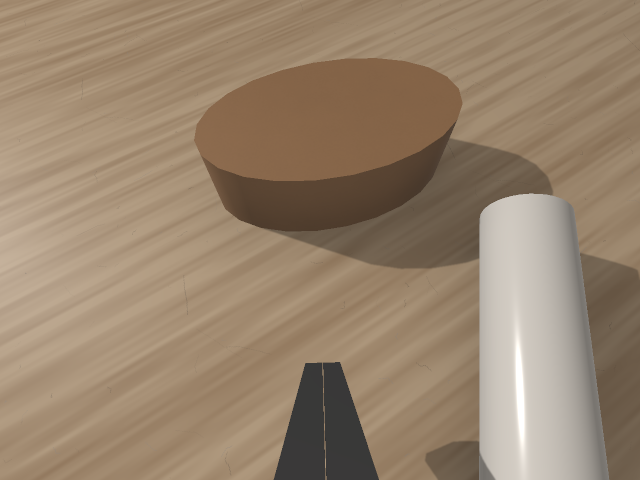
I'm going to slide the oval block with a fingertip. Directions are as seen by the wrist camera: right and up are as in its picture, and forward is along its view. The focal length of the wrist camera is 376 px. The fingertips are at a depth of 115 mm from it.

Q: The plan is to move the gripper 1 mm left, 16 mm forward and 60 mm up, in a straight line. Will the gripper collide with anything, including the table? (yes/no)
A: no

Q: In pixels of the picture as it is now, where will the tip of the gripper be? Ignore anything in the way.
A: [319, 190]
